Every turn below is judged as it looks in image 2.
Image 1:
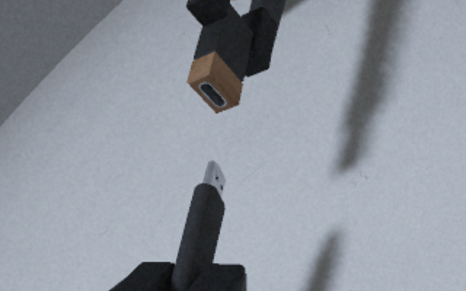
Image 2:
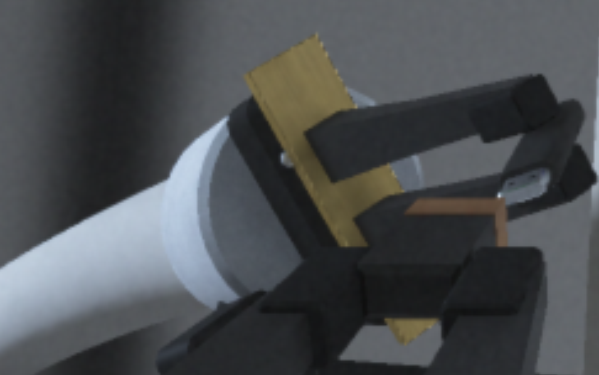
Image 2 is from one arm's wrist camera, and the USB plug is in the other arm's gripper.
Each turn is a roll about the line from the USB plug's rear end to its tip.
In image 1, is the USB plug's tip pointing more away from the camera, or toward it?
Away
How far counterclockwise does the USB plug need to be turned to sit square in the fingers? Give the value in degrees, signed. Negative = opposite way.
7
